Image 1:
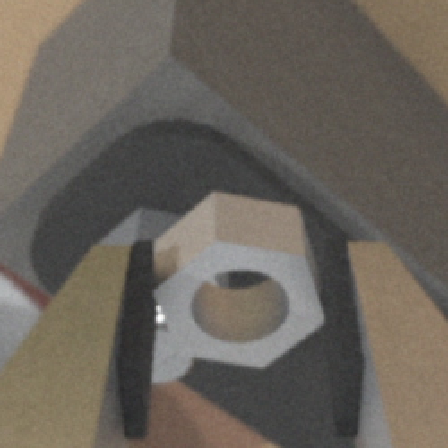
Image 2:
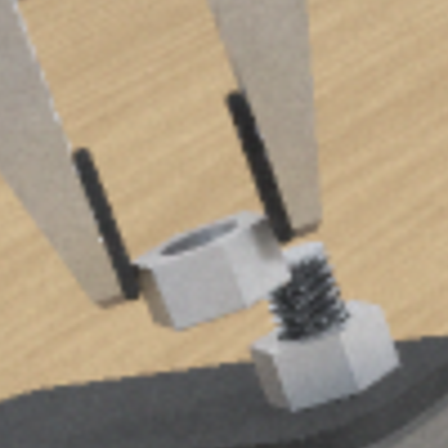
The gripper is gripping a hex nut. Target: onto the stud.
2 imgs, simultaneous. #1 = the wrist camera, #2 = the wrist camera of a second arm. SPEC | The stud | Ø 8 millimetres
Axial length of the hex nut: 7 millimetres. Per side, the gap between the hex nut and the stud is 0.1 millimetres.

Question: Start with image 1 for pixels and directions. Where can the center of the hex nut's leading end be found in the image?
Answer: [237, 254]
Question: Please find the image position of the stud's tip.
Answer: [153, 357]
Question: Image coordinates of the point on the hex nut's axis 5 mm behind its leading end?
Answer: [239, 292]
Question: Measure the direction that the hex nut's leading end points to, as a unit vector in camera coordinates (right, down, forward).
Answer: [-0.03, -0.56, 0.83]
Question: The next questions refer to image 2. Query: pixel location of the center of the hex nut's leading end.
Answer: [223, 303]
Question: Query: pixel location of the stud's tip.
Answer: [288, 255]
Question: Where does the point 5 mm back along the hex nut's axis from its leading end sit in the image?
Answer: [205, 256]
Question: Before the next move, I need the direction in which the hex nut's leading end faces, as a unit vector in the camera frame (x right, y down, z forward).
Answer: [0.36, 0.87, 0.34]
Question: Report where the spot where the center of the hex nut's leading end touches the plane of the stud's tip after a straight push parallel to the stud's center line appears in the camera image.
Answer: [224, 306]
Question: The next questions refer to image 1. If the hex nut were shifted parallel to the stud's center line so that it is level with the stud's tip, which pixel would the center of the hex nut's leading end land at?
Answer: [237, 251]
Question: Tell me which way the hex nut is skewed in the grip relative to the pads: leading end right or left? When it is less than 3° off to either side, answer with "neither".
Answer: neither
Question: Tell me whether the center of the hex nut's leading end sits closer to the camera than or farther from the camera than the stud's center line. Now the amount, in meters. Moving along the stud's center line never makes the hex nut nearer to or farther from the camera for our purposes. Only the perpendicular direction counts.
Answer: 0.0135 m closer
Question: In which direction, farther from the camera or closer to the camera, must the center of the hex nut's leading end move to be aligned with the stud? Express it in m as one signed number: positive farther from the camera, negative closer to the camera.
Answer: 0.0135
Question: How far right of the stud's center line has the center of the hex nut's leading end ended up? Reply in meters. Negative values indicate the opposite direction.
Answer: 0.0073
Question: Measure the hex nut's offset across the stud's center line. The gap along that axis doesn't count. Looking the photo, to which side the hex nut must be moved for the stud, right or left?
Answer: Left
